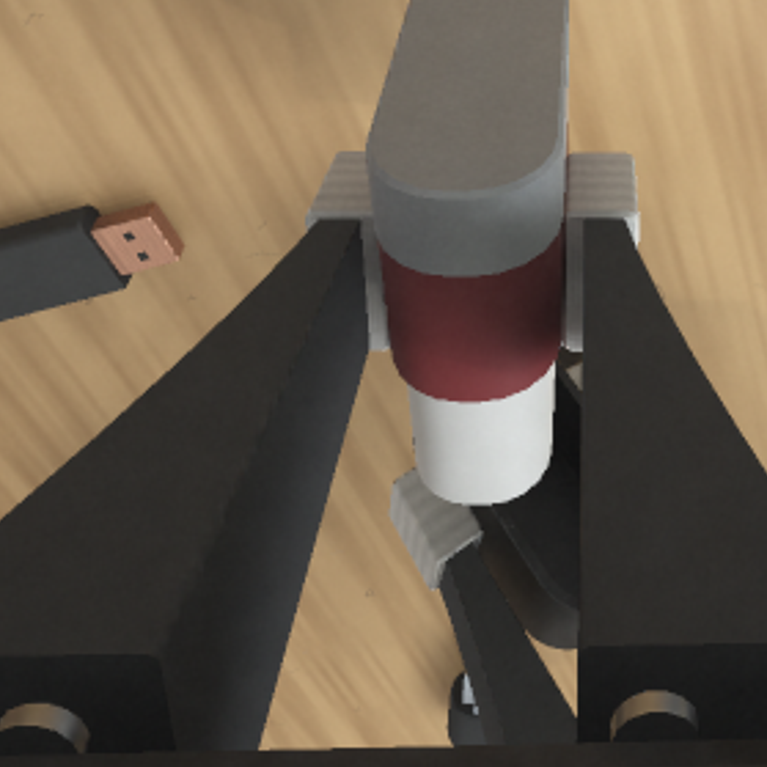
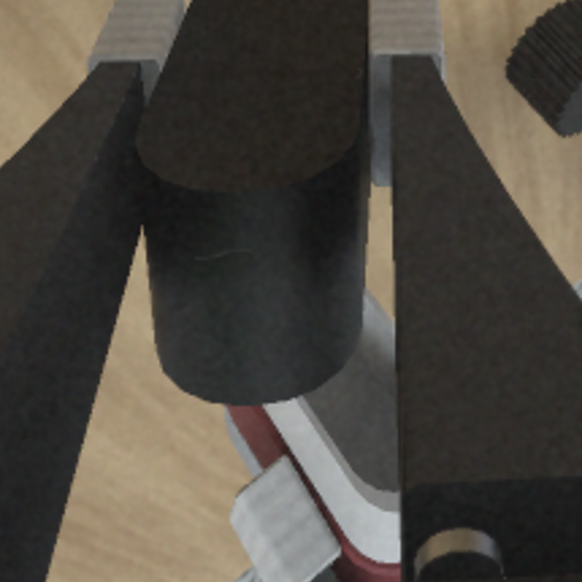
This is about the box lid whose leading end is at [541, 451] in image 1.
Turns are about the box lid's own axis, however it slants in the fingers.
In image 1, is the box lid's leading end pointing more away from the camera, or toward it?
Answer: toward

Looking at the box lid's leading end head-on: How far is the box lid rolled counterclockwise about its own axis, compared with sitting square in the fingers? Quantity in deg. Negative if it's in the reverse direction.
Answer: 2.1

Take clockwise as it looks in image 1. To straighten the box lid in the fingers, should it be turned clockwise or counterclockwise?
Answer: clockwise

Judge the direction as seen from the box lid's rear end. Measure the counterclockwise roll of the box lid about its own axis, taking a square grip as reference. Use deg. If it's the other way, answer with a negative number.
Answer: -2.1

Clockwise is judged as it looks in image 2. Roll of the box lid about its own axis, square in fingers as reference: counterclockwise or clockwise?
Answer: clockwise
